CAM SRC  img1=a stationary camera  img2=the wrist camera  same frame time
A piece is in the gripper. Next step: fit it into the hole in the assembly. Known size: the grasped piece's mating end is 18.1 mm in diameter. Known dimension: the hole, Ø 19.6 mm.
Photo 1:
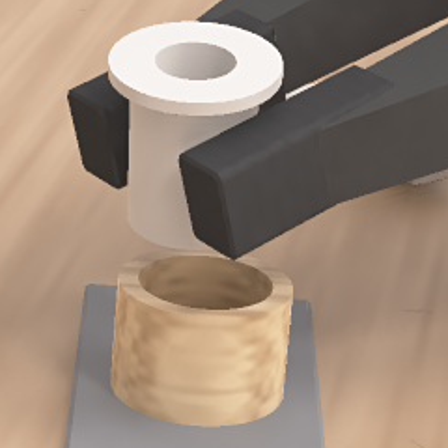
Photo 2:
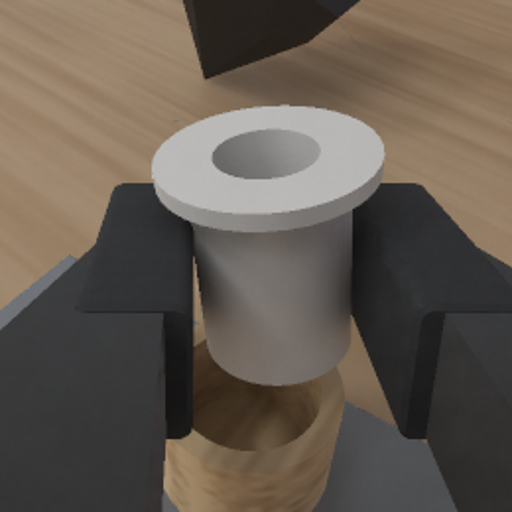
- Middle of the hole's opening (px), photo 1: (205, 281)
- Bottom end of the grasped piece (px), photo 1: (189, 216)
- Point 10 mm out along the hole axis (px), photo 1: (211, 217)
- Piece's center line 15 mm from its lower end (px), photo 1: (193, 125)
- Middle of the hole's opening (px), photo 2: (248, 385)
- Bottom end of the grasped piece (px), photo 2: (278, 333)
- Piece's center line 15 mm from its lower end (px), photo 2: (271, 233)
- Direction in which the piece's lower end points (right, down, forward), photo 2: [0.12, 0.83, 0.55]
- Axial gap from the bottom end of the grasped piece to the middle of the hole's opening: 9.1 mm
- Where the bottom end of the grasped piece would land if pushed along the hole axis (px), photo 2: (272, 378)
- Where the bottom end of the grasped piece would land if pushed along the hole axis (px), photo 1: (185, 274)
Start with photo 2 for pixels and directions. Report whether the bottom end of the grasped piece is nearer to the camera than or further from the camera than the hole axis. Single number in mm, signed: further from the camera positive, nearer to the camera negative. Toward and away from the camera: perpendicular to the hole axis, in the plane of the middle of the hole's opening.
1.7
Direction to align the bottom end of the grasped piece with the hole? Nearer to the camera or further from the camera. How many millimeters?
1.7 mm nearer
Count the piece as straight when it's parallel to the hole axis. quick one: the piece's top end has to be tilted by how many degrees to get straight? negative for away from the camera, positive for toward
+7°
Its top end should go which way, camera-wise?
Toward the camera.
